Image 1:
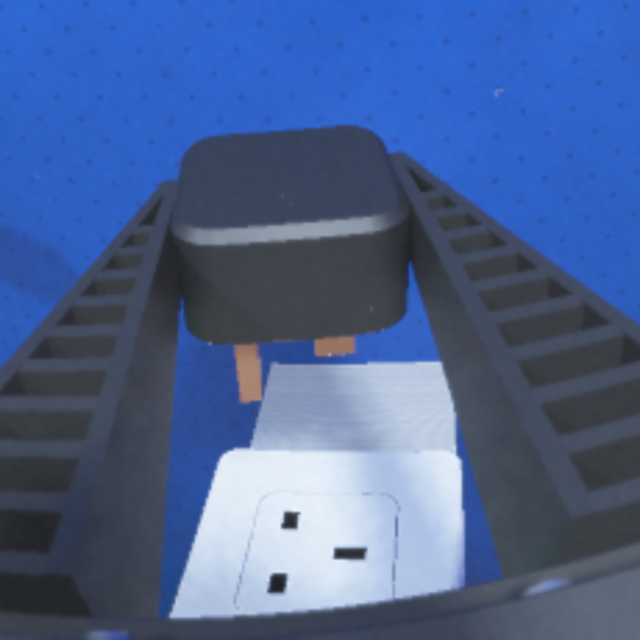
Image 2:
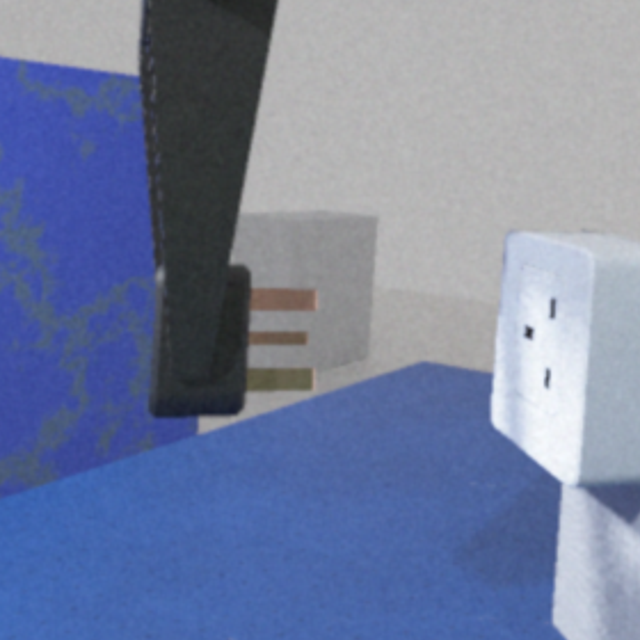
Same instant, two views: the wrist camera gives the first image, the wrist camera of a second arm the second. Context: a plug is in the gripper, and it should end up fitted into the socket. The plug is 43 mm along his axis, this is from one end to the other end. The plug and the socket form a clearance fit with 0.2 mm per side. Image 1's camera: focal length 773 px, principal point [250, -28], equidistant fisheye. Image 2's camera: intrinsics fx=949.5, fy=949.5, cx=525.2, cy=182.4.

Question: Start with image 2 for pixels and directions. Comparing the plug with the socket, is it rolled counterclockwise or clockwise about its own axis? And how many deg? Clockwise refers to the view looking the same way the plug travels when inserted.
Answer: counterclockwise, 11°

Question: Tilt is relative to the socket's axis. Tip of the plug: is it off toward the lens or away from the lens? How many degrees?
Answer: Toward the lens, 2°

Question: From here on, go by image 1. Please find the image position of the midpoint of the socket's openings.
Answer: [320, 552]

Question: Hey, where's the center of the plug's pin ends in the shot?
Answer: [297, 353]

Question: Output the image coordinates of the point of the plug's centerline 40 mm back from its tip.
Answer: [286, 186]

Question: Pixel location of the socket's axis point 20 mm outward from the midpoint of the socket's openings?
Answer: [315, 508]

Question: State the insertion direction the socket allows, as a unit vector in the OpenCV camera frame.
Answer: [0.12, 0.97, 0.20]

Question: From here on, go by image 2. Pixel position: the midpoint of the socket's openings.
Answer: [538, 337]

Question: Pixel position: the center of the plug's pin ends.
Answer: [310, 338]

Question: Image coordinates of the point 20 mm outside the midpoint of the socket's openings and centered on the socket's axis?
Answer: [479, 337]

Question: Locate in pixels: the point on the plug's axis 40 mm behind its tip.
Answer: [164, 338]

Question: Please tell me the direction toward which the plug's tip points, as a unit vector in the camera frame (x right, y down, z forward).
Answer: [0.94, 0.06, 0.35]

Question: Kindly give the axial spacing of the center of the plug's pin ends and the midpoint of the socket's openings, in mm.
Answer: 73.0 mm

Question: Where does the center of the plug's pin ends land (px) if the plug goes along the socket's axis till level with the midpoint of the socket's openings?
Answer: [538, 337]

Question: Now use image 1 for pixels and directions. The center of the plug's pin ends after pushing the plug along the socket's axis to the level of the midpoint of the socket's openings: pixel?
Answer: [320, 552]
